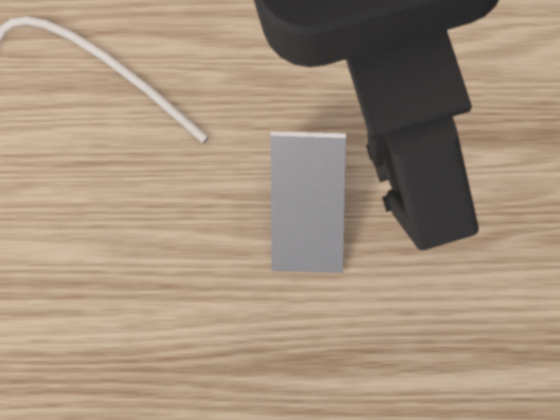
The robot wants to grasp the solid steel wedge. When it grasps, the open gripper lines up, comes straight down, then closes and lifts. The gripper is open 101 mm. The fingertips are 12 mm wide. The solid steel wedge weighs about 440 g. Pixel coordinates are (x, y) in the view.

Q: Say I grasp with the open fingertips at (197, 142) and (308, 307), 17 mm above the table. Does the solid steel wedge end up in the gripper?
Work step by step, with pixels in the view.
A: Way in: clear.
Between the pads: nothing. They close 1 mm to the side of it.
Answer: No
